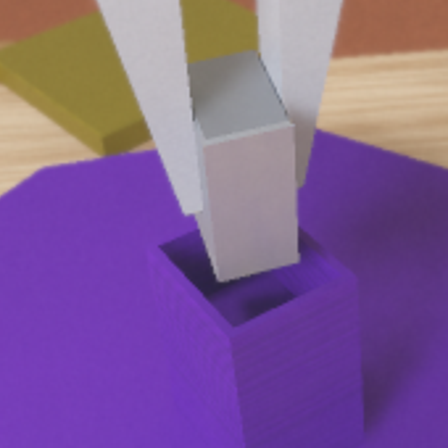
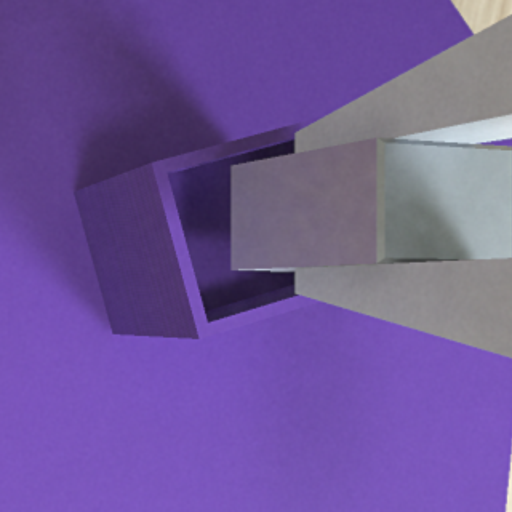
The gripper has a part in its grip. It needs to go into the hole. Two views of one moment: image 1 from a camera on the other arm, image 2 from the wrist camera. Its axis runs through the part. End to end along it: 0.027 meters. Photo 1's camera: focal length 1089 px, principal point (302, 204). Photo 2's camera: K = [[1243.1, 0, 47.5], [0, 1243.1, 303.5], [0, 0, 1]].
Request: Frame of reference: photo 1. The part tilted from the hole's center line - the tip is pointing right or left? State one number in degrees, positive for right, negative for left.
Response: -1
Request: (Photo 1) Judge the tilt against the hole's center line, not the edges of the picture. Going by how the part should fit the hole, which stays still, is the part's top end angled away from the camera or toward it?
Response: The top end is angled 9 degrees toward the camera.
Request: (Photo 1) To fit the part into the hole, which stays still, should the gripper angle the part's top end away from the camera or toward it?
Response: Angle the top end 9 degrees away from the camera.
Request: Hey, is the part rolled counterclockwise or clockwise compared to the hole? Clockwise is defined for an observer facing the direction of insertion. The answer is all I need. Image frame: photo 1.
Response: clockwise
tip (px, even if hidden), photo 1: (243, 234)
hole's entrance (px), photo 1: (247, 260)
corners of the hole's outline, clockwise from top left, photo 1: (157, 246), (259, 202), (342, 275), (233, 328)
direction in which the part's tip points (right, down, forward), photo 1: [0.02, 0.70, 0.71]
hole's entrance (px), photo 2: (275, 222)
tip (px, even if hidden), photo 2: (290, 220)
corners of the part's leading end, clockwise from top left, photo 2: (232, 170), (345, 176), (345, 267), (232, 265)
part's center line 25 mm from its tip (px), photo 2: (436, 204)
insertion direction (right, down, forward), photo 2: [-0.23, 0.01, 0.97]
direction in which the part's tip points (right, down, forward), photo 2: [-0.39, 0.00, 0.92]
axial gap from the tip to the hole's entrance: 5 mm
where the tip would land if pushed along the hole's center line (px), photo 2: (273, 223)
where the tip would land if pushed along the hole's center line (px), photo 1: (246, 259)
